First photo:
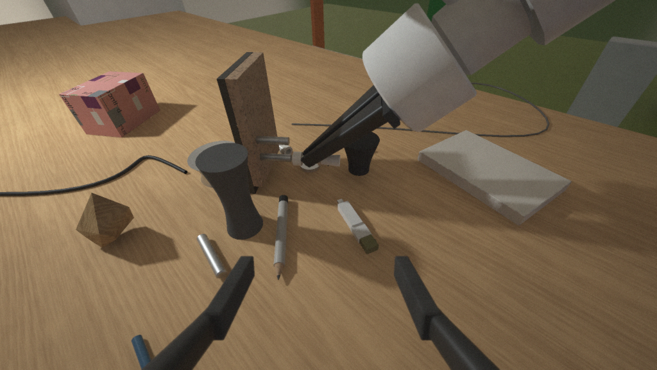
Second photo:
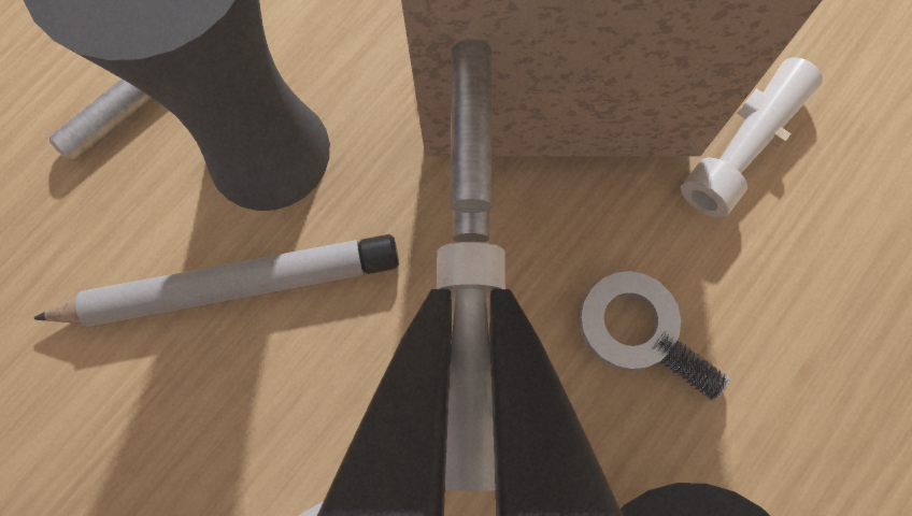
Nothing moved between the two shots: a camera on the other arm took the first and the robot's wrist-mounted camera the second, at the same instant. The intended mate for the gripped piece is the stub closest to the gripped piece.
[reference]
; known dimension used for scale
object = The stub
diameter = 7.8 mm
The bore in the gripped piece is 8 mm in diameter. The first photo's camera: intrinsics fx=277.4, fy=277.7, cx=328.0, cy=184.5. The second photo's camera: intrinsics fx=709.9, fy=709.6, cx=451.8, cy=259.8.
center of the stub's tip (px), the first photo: (291, 158)
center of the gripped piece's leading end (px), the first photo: (293, 158)
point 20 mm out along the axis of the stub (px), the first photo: (310, 159)
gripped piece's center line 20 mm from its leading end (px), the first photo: (312, 159)
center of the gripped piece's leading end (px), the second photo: (470, 250)
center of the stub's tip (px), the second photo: (470, 238)
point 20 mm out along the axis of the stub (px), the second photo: (470, 332)
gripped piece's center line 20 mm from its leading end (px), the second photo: (470, 345)
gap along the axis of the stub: 2.7 mm
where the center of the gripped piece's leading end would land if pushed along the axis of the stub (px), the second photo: (470, 238)
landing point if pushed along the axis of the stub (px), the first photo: (291, 158)
